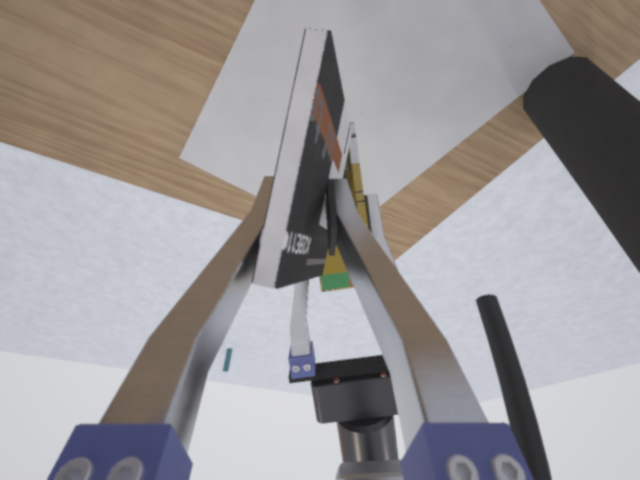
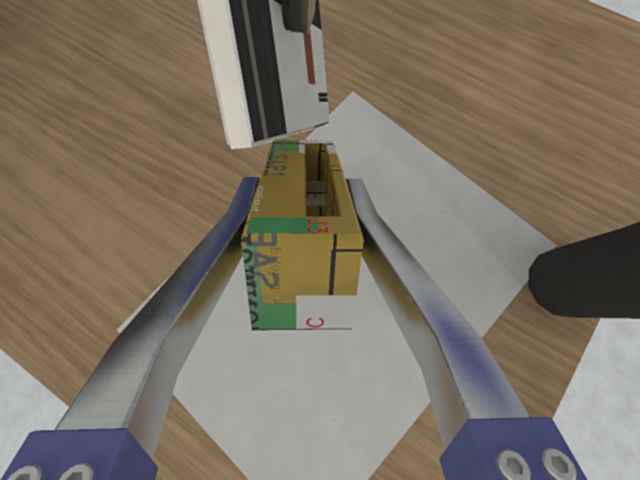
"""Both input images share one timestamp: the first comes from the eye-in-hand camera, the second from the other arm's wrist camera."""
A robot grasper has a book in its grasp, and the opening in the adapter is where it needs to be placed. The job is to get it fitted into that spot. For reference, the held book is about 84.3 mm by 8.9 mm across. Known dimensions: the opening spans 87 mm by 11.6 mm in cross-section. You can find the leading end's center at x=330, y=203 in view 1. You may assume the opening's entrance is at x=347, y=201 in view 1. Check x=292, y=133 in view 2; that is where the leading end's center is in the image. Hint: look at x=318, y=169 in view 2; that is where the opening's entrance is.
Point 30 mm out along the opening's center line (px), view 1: x=350, y=200
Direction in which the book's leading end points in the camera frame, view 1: [0.17, 0.06, 0.98]
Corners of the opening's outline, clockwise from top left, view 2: x=304, y=141, x=325, y=142, x=341, y=215, x=305, y=215
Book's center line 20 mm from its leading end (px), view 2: x=285, y=79
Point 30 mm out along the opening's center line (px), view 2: x=320, y=95
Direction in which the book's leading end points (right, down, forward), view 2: [0.10, 0.92, 0.38]
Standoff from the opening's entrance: 15 mm
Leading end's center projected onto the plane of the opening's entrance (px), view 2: x=293, y=168
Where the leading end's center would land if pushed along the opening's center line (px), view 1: x=329, y=204

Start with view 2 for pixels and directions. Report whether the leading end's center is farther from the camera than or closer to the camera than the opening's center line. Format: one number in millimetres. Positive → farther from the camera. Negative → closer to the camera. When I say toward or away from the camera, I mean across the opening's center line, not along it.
0

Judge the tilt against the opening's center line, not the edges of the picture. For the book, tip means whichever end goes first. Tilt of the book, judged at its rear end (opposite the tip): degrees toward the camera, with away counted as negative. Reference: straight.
-10°

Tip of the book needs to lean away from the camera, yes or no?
Yes

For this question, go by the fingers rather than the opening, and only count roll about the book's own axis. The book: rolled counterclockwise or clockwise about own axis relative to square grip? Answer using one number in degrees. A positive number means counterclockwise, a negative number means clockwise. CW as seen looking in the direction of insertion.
-10

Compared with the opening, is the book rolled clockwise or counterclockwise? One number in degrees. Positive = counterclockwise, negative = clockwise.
-19

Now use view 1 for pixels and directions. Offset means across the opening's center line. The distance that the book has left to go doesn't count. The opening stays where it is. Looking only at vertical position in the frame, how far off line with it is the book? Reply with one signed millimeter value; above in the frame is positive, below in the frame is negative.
-2 mm

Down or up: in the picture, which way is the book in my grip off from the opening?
down
